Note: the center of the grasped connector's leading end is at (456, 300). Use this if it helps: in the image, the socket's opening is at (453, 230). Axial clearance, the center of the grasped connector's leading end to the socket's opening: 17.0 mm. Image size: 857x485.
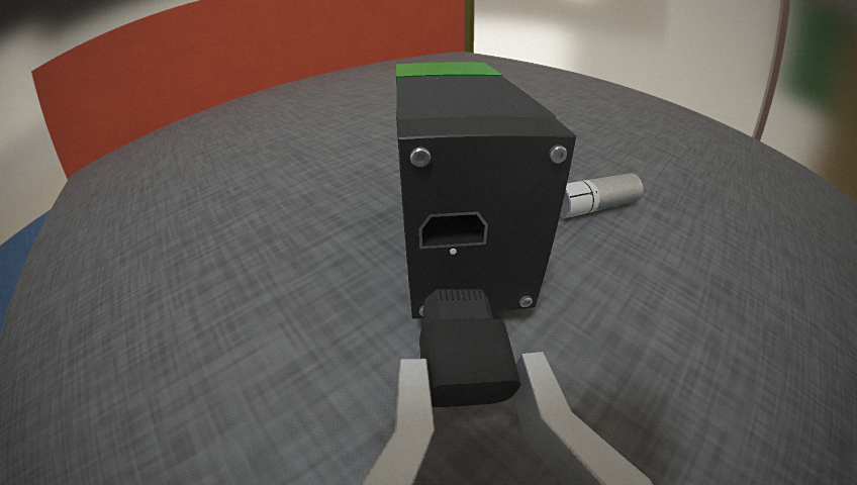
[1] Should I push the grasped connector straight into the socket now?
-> No. Swing the grasped connector's back end 3° towards the camera, pivoting on its leading end. Turn it 7° counterclockwise, as seen from its back end. Shift the grasped connector 3.4 mm right and 12.5 mm towards the camera. Then guide it straight in.
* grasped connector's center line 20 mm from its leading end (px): (466, 360)
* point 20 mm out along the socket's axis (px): (464, 275)
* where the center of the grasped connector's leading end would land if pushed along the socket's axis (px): (449, 262)
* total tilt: 3°
